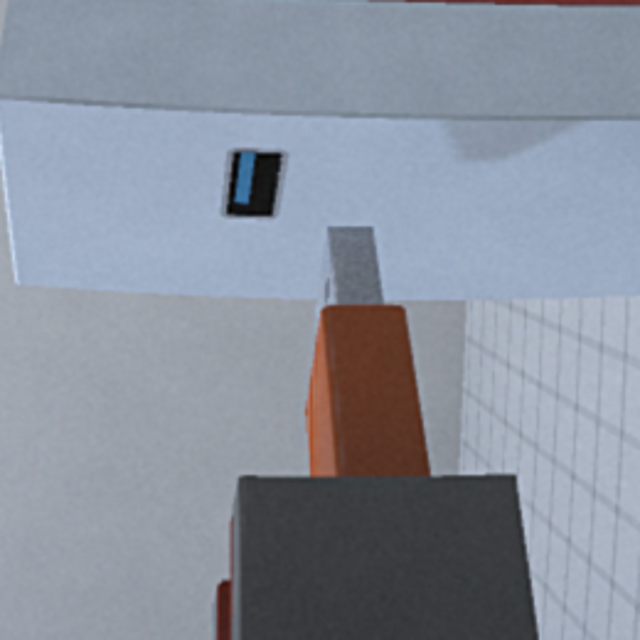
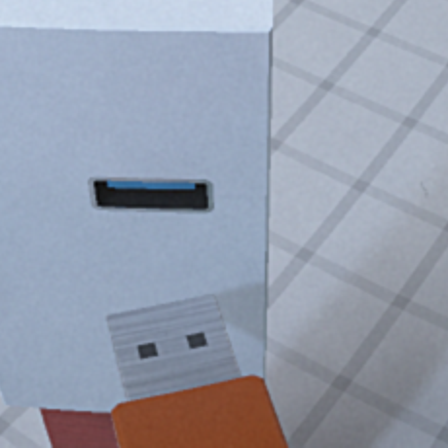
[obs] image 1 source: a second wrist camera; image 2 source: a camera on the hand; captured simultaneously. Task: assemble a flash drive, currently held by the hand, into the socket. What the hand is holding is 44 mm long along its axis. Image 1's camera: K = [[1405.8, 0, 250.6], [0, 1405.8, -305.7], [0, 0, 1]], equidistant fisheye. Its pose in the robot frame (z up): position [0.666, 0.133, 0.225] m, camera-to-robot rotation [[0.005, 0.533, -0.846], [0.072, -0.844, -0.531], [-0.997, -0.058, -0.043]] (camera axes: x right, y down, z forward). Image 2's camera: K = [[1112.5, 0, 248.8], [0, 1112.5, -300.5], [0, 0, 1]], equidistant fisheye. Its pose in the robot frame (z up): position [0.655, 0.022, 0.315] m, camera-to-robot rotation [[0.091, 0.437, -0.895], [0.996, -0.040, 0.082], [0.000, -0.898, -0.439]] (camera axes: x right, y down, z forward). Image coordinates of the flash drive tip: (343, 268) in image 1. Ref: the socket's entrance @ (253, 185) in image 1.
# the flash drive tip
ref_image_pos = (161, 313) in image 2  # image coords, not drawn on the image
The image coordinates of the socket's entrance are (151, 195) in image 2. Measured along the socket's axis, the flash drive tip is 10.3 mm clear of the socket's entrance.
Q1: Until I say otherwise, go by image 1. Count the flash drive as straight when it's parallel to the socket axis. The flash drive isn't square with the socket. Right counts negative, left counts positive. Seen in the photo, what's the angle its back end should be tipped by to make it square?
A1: 2.1°
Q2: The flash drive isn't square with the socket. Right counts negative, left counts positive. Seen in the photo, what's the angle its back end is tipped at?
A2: -2.1°
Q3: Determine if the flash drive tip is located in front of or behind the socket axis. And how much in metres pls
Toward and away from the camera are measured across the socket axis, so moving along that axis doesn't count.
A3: 0.000 m
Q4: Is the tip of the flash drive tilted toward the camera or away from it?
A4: away
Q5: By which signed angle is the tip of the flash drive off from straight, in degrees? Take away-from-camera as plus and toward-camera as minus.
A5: +15.8°
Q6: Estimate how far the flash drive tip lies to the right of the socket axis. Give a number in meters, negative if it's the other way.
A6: 0.009
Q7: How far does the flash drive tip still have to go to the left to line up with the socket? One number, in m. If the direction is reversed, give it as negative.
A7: 0.009
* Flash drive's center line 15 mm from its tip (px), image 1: (356, 382)
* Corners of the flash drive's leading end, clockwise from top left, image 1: (326, 224), (373, 224), (359, 310), (314, 309)
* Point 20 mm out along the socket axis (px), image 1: (253, 359)
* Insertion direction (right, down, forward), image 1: [0.00, -0.61, 0.79]
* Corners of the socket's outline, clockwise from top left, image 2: (92, 179), (207, 182), (208, 209), (96, 206)
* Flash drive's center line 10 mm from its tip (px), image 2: (183, 388)
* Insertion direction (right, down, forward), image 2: [0.00, -0.44, 0.90]
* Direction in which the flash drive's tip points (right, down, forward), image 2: [-0.28, -0.43, 0.86]
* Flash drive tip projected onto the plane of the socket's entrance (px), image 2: (165, 240)
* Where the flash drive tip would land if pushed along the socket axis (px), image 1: (339, 181)
